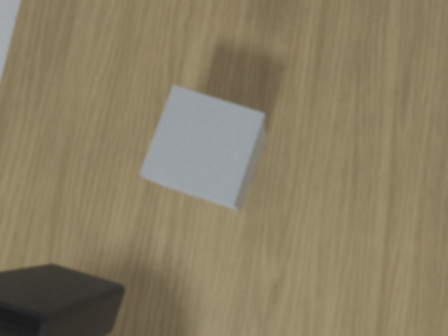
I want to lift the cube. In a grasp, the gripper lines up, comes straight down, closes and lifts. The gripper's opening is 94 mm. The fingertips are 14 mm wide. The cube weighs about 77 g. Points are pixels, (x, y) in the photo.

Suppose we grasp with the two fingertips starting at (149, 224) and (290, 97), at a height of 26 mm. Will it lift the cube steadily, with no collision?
Yes.
